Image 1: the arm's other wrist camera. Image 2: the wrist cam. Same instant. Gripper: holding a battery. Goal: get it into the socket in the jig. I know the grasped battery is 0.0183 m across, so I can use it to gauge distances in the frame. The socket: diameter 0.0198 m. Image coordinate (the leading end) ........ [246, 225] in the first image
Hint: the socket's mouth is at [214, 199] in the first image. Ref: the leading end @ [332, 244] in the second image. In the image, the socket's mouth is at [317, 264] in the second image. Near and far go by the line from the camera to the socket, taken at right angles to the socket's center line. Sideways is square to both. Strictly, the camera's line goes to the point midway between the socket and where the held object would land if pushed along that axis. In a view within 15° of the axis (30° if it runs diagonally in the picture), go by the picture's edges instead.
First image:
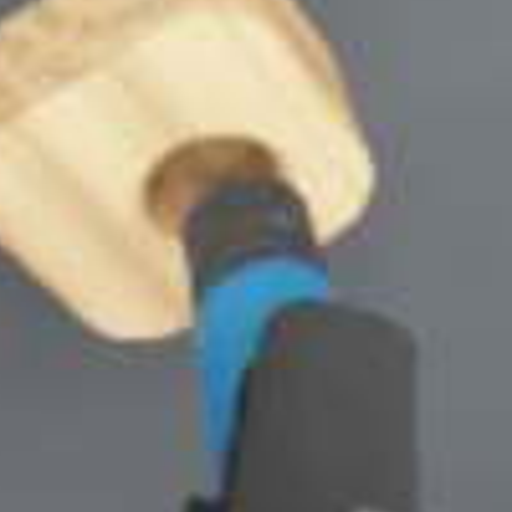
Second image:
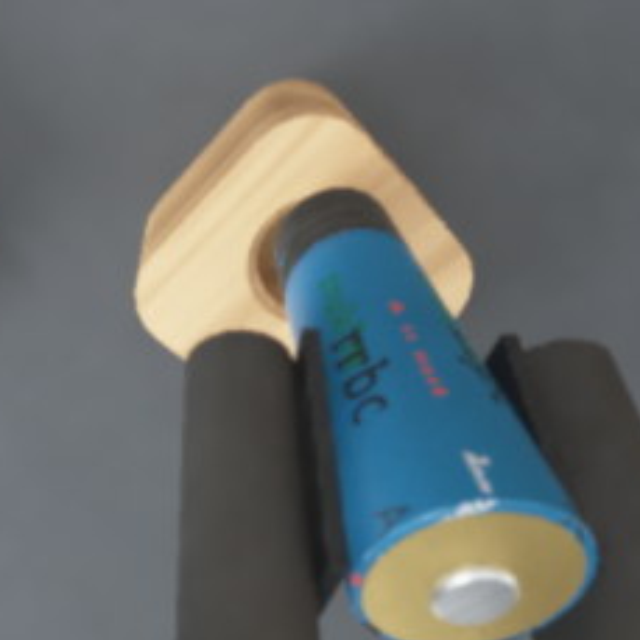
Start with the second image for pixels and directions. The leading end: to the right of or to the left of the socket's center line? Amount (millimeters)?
Right, 3.2 mm
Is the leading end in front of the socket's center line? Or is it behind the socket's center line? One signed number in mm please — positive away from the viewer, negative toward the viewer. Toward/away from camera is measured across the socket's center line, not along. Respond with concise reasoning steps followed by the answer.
The second image: leading end at [332, 244], socket at [317, 264]
The first image: leading end at [246, 225], socket at [214, 199]
Let g be the gap along the axis, d the offset away from the second image's camera, and s the offset to the right in the second image
s ≈ 3.2 mm
In the second image it looks -1.9 mm out along the axis: 0.45 g + 0.89 d - 0.03 s = -1.9
In the first image it looks 4.5 mm out along the axis: 0.67 g + 0.03 d + 0.74 s = 4.5
Solving: g = 3.3 mm, d = -3.7 mm
So: -3.7
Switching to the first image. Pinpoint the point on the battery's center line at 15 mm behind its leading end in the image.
[263, 307]
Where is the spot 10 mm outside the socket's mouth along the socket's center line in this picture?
[223, 250]
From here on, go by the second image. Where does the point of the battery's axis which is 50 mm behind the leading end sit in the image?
[418, 457]
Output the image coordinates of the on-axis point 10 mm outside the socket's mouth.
[327, 292]
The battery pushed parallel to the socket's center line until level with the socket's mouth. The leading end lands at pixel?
[329, 236]
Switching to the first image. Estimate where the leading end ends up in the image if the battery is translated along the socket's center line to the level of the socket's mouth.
[243, 209]
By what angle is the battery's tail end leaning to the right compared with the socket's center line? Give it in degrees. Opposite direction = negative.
0
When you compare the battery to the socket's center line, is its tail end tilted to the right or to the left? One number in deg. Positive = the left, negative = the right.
0
